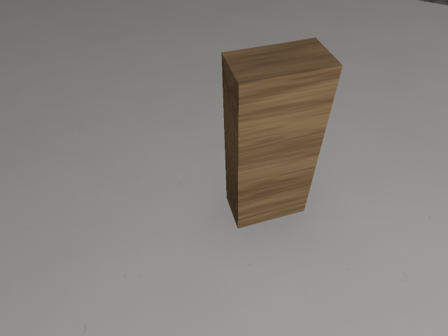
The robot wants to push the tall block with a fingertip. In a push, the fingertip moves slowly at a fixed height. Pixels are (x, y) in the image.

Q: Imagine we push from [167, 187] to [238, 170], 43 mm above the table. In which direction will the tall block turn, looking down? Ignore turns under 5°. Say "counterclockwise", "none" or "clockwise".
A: none
